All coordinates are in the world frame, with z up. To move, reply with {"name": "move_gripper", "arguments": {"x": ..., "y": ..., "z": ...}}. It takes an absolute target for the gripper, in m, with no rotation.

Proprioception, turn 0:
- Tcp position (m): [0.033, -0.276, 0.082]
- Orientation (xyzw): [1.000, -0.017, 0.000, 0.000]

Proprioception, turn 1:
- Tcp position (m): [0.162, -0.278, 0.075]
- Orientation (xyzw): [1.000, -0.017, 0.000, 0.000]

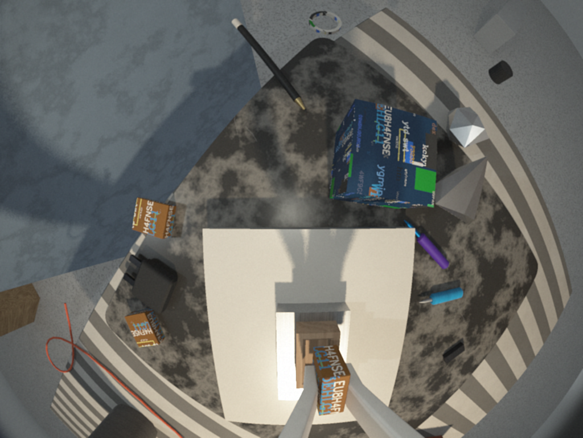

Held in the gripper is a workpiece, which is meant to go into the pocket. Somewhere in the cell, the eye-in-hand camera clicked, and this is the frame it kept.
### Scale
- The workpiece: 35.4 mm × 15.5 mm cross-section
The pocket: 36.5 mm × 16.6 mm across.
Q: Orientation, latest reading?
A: [1.000, -0.017, 0.000, 0.000]
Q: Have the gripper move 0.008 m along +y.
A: {"name": "move_gripper", "arguments": {"x": 0.162, "y": -0.270, "z": 0.075}}
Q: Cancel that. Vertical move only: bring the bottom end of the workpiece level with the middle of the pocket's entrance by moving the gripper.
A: {"name": "move_gripper", "arguments": {"x": 0.162, "y": -0.278, "z": 0.069}}
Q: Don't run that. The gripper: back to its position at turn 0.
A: {"name": "move_gripper", "arguments": {"x": 0.033, "y": -0.276, "z": 0.082}}
